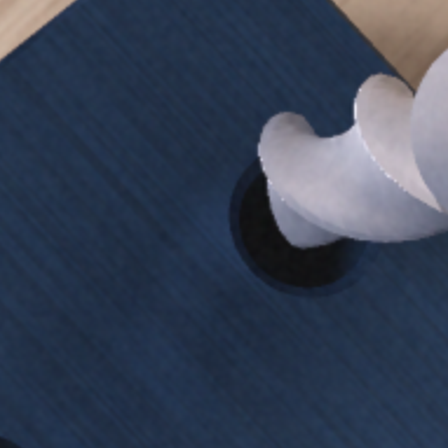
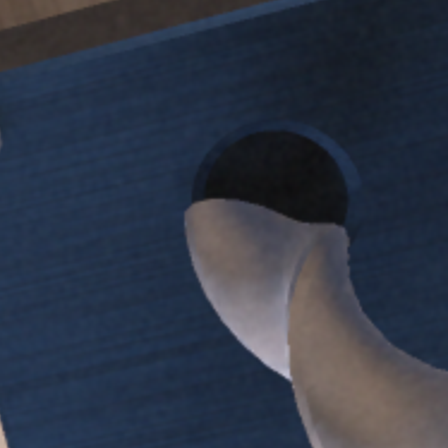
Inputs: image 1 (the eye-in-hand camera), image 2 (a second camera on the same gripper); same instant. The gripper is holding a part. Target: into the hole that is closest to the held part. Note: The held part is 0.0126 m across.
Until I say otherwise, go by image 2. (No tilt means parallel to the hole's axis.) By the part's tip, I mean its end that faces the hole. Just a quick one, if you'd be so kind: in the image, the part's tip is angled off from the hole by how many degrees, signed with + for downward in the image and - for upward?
-5°

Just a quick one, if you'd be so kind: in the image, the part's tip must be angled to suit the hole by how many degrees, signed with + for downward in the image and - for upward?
+5°

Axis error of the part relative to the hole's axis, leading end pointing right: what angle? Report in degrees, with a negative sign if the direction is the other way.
-11

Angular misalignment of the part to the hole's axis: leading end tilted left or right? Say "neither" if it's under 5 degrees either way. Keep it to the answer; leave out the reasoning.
Left

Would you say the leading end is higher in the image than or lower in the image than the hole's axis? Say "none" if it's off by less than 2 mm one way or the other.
none

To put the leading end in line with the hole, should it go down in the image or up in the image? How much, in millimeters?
Up, 1.5 mm

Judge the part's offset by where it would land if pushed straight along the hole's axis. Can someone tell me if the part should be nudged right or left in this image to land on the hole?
It should be nudged right.
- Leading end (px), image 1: (297, 180)
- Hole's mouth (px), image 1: (307, 219)
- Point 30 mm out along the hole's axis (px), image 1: (394, 132)
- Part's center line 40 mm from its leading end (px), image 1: (426, 150)
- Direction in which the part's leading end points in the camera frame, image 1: [-0.27, 0.00, 0.96]
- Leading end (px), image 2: (250, 235)
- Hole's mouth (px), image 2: (277, 201)
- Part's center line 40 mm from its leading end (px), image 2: (411, 431)
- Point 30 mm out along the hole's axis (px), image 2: (315, 288)
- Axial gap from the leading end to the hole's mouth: 7.2 mm
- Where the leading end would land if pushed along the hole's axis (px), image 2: (244, 216)
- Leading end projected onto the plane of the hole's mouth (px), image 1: (280, 199)
